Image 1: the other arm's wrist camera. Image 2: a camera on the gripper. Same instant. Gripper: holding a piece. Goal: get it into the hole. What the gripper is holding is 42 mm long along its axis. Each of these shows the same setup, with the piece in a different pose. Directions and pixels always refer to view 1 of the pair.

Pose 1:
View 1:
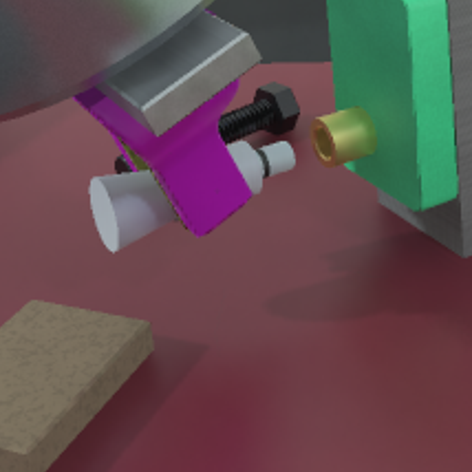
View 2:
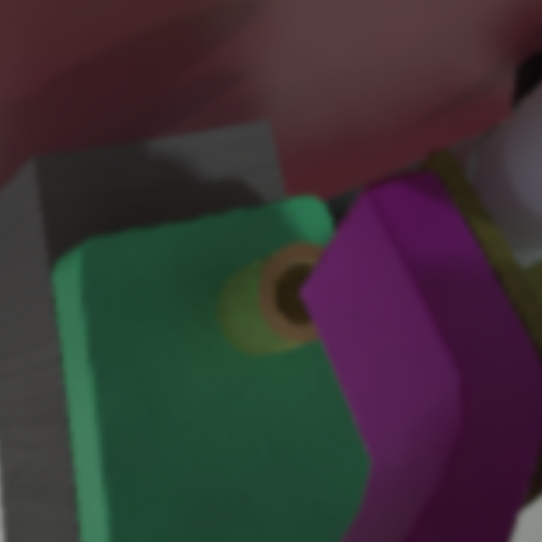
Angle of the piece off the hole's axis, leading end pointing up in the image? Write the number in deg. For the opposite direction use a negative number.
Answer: 0
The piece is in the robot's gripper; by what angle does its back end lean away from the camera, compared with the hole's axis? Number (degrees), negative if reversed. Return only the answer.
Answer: 0

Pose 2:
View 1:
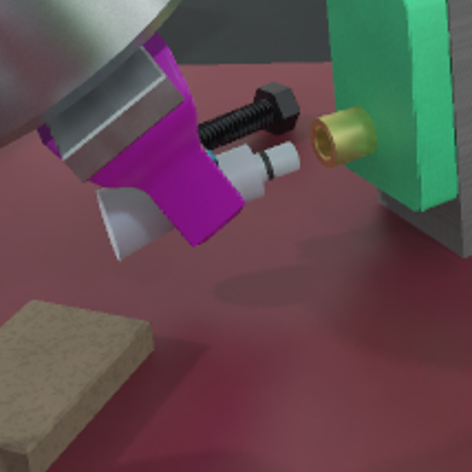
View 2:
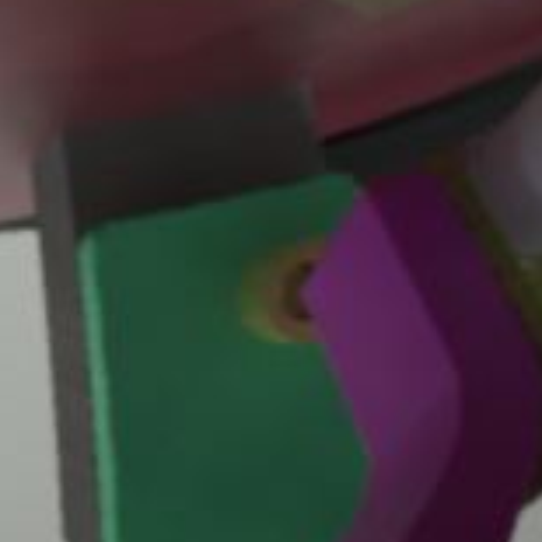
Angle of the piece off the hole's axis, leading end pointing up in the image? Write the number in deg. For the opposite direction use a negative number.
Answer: 2
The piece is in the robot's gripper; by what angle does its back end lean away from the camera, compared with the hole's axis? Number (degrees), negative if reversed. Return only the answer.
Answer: 12

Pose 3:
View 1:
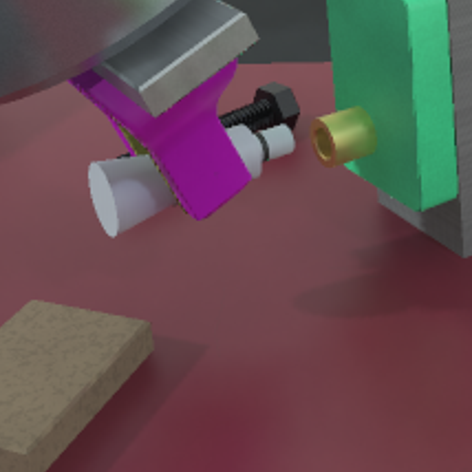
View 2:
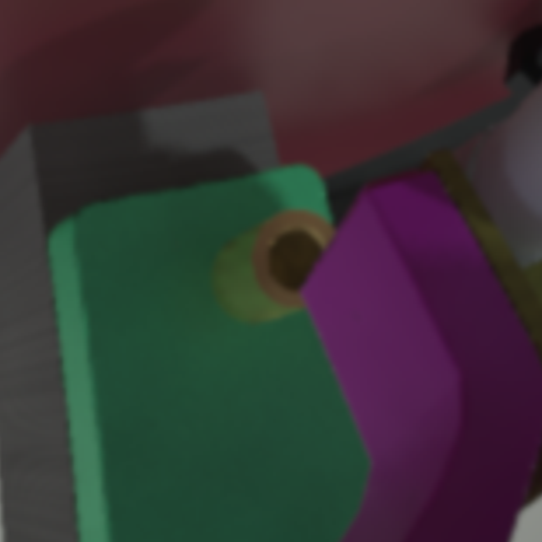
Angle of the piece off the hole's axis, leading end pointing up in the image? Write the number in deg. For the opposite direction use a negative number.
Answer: 1

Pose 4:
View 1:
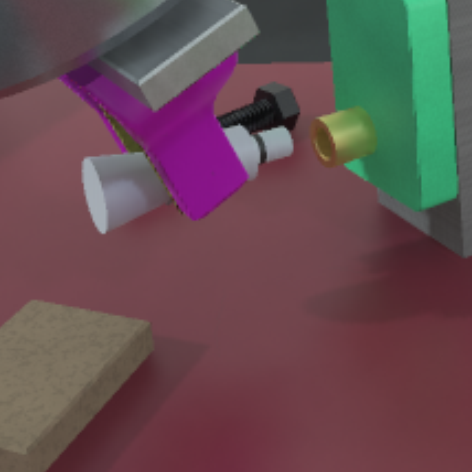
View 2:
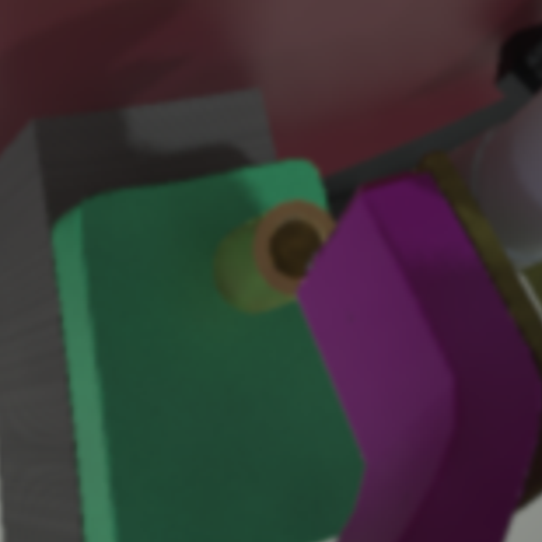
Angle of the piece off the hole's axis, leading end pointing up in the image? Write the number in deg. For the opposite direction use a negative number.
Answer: -2
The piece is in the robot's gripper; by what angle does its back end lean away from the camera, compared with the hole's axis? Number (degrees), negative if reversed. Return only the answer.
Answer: 2

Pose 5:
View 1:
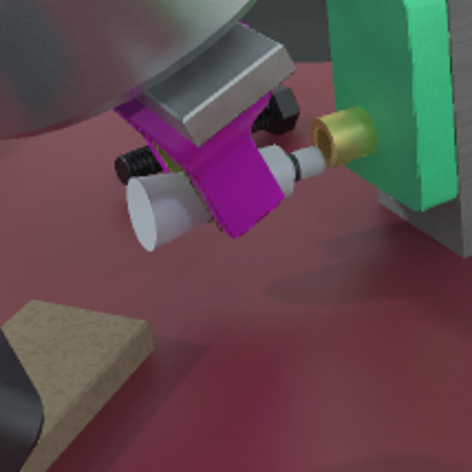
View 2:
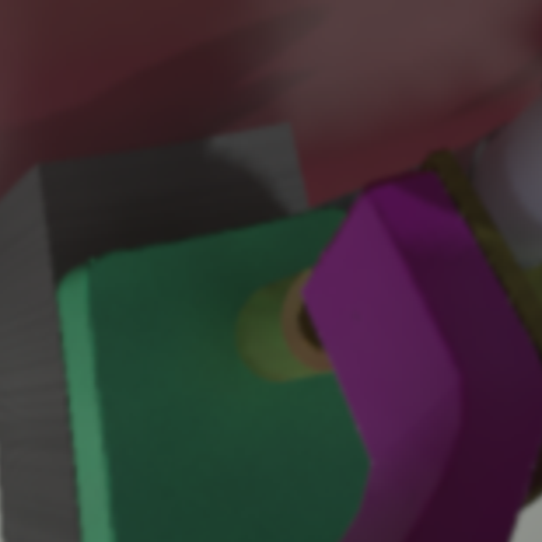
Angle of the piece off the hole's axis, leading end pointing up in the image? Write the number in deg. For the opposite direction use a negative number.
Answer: -1
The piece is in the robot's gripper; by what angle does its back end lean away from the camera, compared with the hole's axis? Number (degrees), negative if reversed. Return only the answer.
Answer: -1

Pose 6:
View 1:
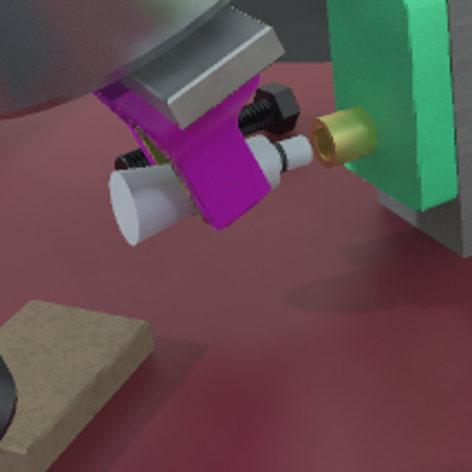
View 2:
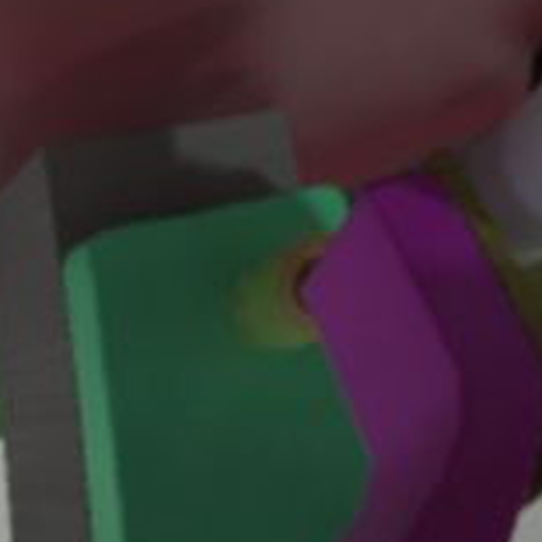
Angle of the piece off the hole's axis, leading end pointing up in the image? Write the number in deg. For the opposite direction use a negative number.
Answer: 0
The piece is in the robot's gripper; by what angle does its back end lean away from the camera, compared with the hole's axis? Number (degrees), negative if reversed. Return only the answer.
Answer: 0
